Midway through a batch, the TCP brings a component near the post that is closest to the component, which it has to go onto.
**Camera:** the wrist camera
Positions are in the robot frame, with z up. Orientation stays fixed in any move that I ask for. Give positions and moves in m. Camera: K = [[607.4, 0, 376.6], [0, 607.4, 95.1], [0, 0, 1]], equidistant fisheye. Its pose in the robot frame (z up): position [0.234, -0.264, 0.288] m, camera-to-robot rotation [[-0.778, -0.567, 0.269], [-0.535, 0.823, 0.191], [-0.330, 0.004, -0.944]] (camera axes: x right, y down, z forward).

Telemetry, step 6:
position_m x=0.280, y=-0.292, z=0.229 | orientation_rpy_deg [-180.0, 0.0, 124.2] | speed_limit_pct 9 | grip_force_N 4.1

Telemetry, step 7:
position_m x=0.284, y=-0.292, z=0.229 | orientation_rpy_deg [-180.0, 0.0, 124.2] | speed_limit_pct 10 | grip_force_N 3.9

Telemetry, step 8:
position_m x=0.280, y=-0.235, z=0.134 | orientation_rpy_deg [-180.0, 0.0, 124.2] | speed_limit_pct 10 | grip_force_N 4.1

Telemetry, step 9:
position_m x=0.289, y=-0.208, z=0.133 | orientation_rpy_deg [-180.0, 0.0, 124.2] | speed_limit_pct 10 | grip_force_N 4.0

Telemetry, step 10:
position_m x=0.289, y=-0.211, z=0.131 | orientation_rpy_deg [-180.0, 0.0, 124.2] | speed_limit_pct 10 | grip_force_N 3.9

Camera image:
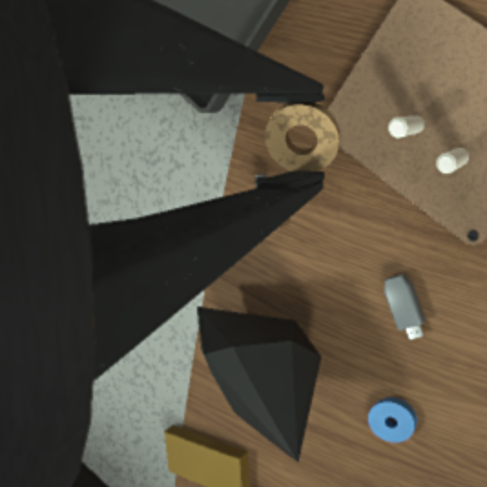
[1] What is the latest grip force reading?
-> 3.9 N

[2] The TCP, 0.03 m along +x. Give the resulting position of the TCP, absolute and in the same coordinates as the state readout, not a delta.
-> x=0.319, y=-0.211, z=0.131
